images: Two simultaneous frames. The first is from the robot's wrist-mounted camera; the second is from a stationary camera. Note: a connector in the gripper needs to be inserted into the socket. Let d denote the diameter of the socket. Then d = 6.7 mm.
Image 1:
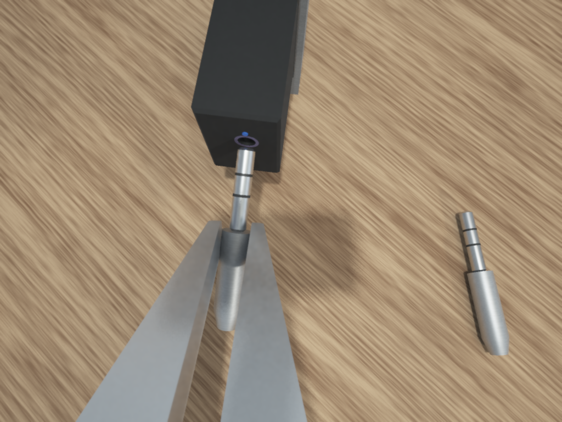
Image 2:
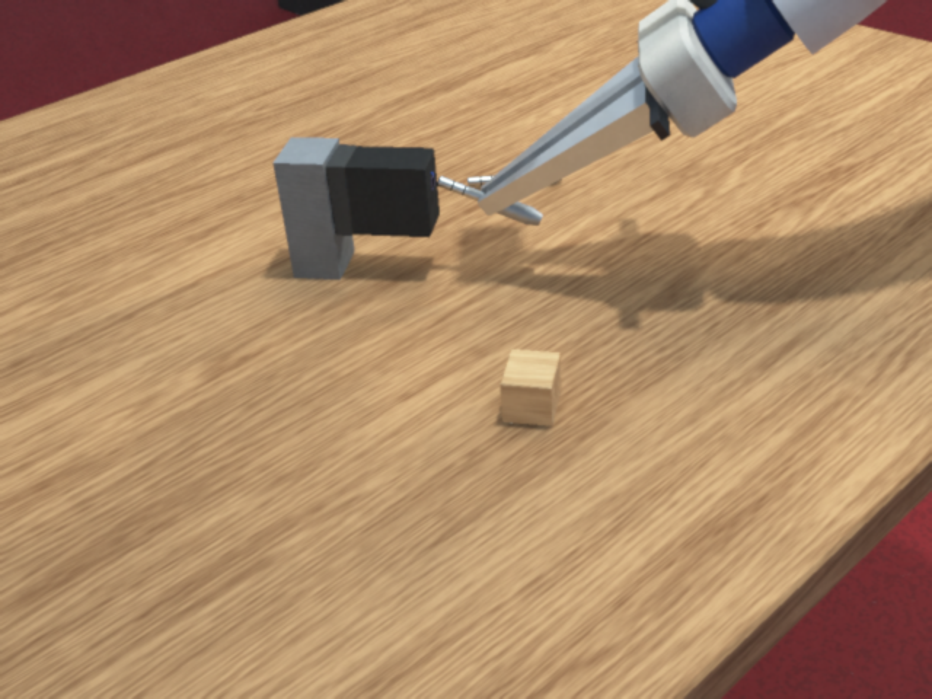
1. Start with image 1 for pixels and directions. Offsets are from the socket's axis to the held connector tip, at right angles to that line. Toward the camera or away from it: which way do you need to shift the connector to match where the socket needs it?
Away

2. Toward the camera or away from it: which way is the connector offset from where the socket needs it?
Toward

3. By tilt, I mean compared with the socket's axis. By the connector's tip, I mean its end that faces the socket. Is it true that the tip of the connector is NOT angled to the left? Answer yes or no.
no

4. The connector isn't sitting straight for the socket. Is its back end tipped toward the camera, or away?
Away
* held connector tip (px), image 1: (246, 148)
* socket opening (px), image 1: (246, 141)
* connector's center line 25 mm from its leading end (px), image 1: (239, 217)
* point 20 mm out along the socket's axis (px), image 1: (237, 193)
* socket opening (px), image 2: (432, 182)
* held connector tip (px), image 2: (438, 180)
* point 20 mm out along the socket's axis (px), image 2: (465, 183)
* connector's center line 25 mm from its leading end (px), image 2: (476, 195)
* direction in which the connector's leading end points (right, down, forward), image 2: [-0.93, -0.36, -0.05]
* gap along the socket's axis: 3.2 mm
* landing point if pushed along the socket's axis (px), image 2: (432, 180)
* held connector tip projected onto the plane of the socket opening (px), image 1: (248, 139)

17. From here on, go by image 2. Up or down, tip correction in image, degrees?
Down 19°
